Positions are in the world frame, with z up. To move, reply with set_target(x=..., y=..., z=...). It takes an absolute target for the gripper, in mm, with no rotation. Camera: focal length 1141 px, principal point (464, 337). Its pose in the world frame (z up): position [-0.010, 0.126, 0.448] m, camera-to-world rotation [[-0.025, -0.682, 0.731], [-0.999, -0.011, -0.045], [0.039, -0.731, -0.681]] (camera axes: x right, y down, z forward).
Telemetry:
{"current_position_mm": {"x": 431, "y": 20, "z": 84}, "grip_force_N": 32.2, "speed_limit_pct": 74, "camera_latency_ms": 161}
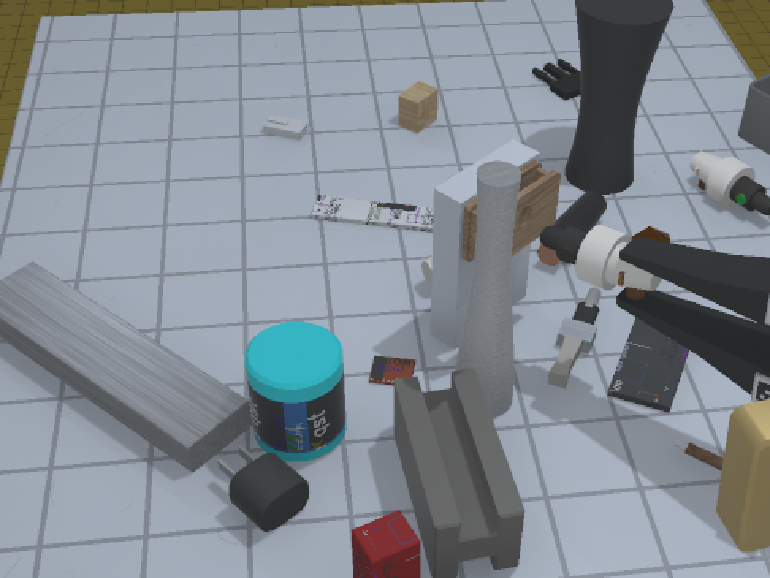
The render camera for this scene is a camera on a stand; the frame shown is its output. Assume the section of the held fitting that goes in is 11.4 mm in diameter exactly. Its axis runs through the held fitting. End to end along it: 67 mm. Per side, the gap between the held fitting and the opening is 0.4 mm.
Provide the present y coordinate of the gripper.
20 mm
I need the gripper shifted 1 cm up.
set_target(x=431, y=20, z=94)
